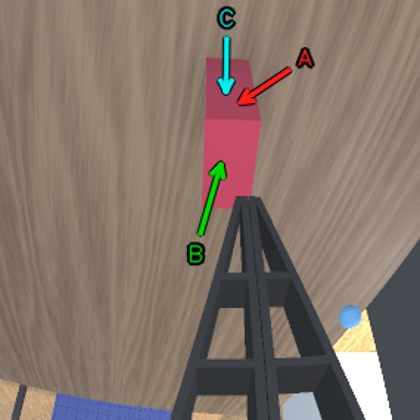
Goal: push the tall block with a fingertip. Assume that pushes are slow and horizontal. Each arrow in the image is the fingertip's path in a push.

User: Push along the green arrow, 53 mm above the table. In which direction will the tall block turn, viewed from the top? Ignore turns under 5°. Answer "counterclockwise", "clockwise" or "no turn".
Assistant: no turn
